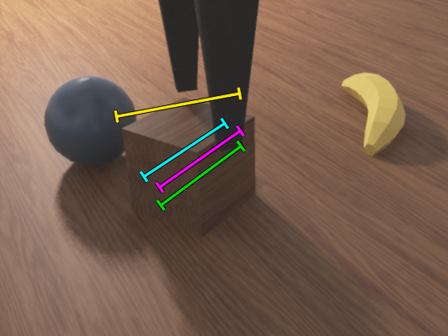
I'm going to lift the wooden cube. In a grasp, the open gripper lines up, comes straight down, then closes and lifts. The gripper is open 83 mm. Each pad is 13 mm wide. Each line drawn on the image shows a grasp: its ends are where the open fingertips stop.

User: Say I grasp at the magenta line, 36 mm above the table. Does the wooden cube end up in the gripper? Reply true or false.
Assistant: true
